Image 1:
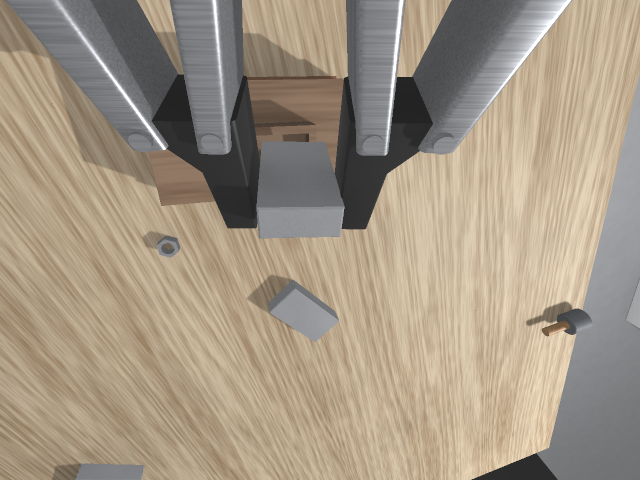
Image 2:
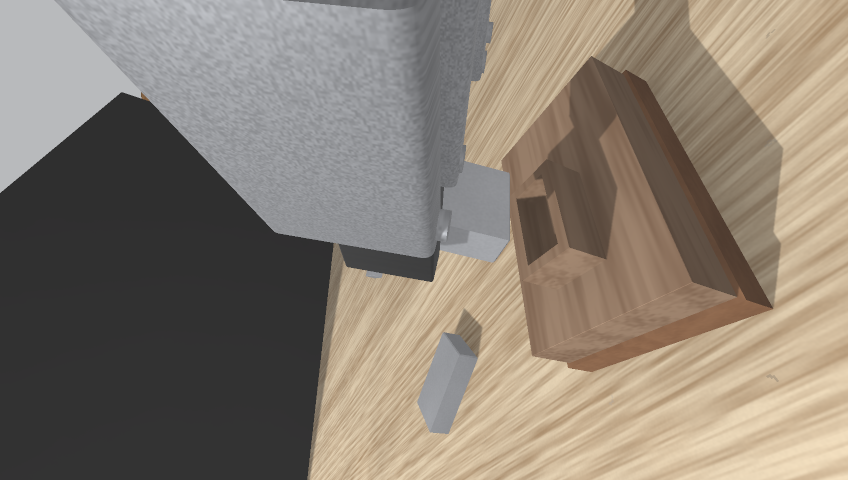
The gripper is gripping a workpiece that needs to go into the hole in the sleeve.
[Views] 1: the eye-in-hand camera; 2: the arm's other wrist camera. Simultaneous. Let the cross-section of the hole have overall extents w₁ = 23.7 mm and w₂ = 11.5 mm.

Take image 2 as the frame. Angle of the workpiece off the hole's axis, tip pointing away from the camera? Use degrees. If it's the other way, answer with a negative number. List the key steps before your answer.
If it were straight, the workpiece would be seen about 59° from end-on
It's seen about 74° from end-on
Its rear end leans 74 - 59 = 15° farther from the camera, so its tip points closer to the camera
=> -15
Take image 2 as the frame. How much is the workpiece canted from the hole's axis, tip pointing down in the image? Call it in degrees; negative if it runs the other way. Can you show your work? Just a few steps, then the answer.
Tip at (503,217)
10 mm back along its center line: (465,207)
If it were straight, that would be at (469,205)
The difference has a component of 3.0 px down in the image
At about 4.04 px/mm, that's 3.0 / 4.04 = 0.7 mm
Its rear end leans asin(0.7 / 10) = 4° that way, so its tip points up in the image
=> -4
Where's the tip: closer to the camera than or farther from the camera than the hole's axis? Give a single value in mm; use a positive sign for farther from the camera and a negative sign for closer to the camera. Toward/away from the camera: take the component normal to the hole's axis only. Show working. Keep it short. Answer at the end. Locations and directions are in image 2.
Image 2: tip at (503,217), hole at (534,218)
Image 1: tip at (293,154), hole at (279,149)
Let g be the gap along the axis, d the offset away from image 2's camera, and s the offset downward in image 2
s ≈ 2.3 mm
In image 2 it looks 7.5 mm out along the axis: 0.82 g + 0.57 d - 0.01 s = 7.5
In image 1 it looks 3.2 mm across the axis (right is positive): -0.98 d + 0.22 s = 3.2
Solving: g = 11.1 mm, d = -2.7 mm
=> -2.7
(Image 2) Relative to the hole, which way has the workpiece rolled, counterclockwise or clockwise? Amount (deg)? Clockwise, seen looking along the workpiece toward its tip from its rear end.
Clockwise, 1°
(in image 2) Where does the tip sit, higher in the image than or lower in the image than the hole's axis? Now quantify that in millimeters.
Lower, 2.3 mm
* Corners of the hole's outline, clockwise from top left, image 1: (247,136), (309,133), (309,162), (250,166)
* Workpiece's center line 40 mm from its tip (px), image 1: (300,219)
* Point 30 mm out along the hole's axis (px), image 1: (292,168)
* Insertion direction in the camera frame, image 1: [-0.21, -0.43, 0.88]
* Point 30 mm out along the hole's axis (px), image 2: (436,185)
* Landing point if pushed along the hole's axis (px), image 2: (537,228)
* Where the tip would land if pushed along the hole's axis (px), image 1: (288,148)
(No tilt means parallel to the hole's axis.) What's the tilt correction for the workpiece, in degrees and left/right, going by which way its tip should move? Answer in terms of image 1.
7° left
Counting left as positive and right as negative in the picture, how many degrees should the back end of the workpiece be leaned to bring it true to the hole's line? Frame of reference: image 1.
-7°
